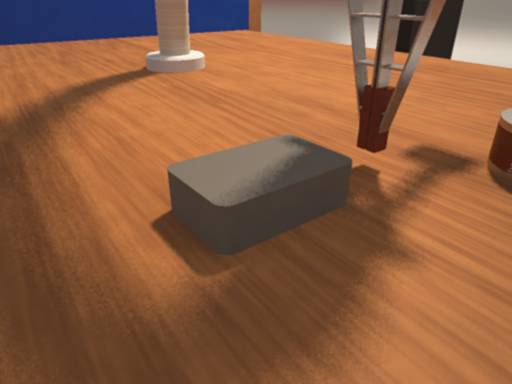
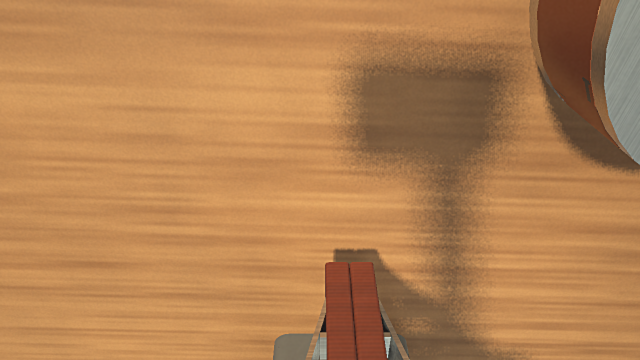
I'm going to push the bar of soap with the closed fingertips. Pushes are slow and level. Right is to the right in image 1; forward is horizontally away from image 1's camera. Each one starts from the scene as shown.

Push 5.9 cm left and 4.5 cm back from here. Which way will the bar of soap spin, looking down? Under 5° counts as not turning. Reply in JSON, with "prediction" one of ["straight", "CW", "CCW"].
{"prediction": "straight"}

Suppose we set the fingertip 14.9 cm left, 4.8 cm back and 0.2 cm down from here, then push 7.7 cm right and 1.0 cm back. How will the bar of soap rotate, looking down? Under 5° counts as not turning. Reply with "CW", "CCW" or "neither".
CCW

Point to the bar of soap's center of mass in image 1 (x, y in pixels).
[261, 185]

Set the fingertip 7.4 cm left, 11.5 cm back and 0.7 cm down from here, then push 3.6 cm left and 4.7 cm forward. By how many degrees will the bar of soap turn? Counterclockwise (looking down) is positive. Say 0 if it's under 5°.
-43

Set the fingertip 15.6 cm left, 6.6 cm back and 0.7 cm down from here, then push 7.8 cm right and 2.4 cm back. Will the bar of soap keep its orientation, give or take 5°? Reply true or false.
false
